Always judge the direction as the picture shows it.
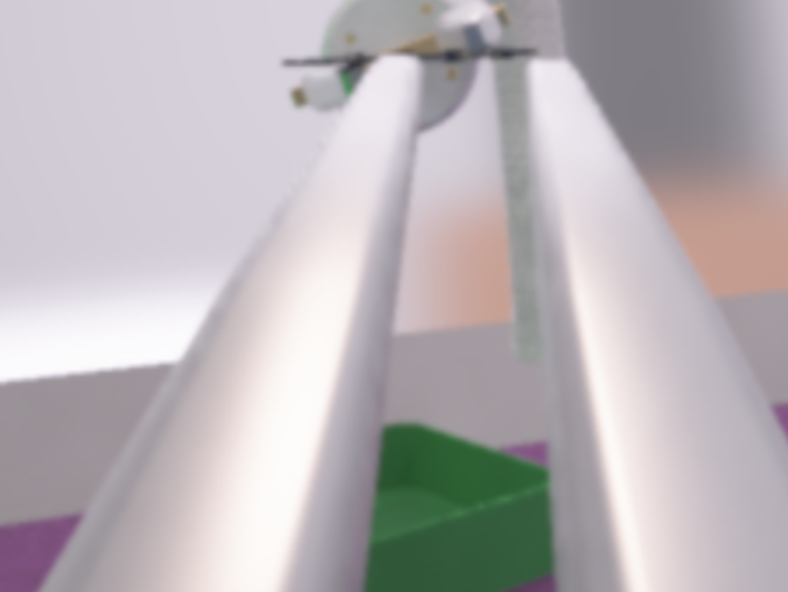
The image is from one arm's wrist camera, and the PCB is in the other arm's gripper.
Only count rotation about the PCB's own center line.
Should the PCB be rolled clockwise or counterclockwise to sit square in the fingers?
Counterclockwise

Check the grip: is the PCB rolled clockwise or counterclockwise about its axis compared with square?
Clockwise
